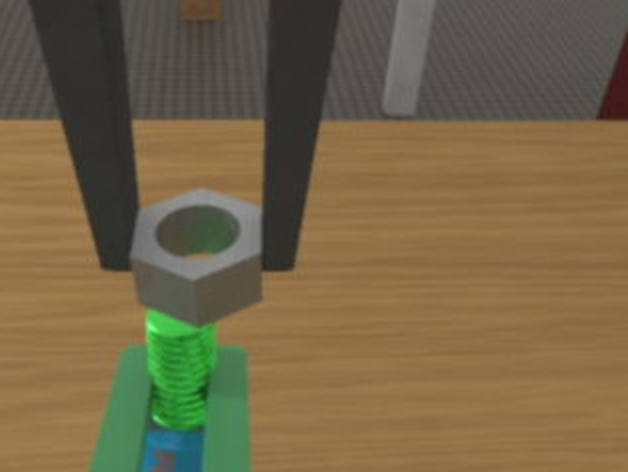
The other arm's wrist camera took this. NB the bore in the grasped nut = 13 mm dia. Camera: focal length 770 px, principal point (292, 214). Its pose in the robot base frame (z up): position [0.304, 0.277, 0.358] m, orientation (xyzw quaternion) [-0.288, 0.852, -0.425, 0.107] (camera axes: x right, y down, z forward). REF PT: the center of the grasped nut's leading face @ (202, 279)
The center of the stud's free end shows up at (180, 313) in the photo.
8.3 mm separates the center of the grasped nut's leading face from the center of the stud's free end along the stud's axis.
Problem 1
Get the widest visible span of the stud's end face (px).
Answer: 69 px
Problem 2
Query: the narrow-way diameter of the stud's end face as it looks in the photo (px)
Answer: 43 px
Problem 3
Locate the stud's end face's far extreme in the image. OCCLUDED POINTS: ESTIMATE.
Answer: (180, 293)
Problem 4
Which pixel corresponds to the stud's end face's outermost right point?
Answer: (214, 312)
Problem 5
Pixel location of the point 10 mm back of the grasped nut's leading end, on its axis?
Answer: (197, 231)
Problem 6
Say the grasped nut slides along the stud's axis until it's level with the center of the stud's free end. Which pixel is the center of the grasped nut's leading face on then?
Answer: (203, 319)
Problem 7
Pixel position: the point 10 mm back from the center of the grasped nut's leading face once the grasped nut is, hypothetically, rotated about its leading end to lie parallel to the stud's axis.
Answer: (201, 227)
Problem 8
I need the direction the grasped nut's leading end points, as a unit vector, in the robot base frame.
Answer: [-0.05, -0.03, -1.00]
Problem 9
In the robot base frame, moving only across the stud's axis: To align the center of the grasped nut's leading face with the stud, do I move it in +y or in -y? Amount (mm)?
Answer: +y, 1 mm
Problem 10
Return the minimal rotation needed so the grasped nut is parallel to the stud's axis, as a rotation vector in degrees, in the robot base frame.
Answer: [7, 2, 0]
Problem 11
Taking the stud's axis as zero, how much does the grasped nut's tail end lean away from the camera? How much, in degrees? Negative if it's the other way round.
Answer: -6
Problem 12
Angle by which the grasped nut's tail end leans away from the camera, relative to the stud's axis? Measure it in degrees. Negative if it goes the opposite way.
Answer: -6
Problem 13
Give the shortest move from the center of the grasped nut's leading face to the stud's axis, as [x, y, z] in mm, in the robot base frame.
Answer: [4.0, 1.2, -0.2]
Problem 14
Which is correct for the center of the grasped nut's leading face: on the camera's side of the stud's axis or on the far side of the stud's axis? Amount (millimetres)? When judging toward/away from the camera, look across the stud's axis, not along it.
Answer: camera's side, 2 mm
